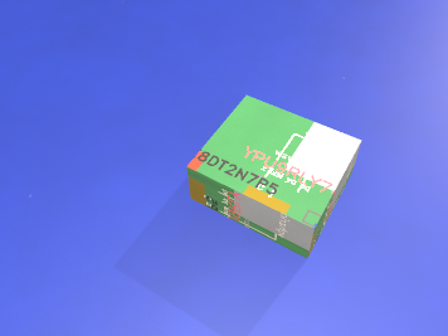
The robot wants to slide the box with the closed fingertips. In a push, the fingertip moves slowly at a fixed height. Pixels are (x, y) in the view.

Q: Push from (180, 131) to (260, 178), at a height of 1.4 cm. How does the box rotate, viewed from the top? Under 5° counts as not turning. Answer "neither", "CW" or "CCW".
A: CCW
